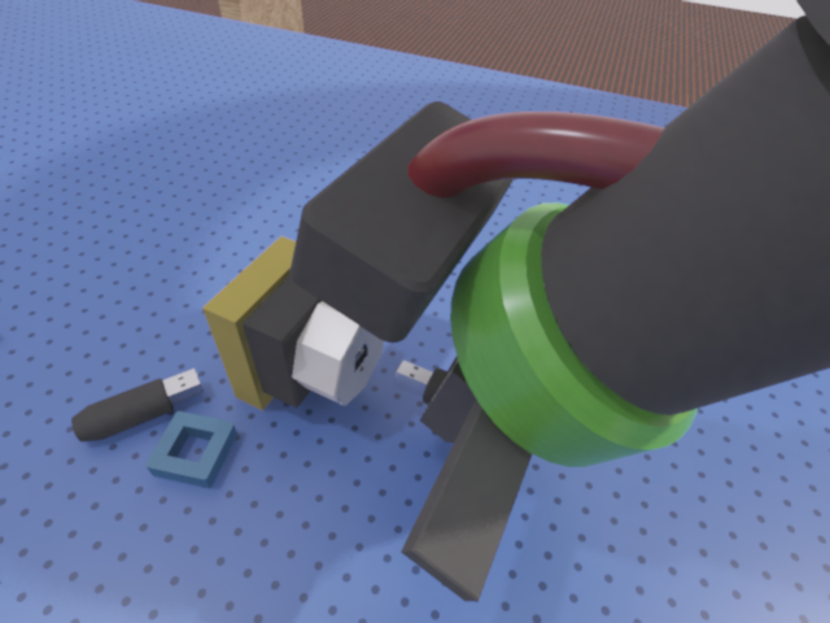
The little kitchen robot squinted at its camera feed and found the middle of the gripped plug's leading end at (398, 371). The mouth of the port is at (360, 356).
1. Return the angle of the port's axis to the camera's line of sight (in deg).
71
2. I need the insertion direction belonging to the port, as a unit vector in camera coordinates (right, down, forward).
[-0.90, -0.35, 0.27]
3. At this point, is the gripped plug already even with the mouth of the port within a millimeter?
no
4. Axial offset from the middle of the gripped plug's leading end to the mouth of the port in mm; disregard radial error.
11.3 mm
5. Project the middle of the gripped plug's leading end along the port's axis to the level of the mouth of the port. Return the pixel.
(371, 359)
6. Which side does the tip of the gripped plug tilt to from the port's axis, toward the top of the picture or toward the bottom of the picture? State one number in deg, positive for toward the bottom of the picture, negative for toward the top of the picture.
1
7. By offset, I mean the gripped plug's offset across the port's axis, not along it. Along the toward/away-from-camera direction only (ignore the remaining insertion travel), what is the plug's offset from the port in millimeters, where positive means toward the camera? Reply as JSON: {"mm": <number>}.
{"mm": -12.3}
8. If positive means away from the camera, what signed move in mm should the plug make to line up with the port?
-12.3 mm
